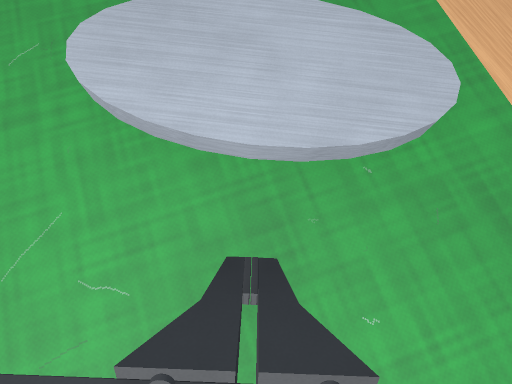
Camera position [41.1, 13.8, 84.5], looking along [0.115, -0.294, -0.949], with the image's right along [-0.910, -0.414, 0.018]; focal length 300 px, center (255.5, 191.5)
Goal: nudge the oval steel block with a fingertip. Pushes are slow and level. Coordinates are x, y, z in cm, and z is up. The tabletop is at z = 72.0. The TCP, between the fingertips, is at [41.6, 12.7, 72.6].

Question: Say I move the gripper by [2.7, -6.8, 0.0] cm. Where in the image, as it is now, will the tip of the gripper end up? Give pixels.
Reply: [260, 100]

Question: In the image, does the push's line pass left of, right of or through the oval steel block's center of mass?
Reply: Through it

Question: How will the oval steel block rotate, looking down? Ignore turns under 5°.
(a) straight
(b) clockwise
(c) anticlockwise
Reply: a
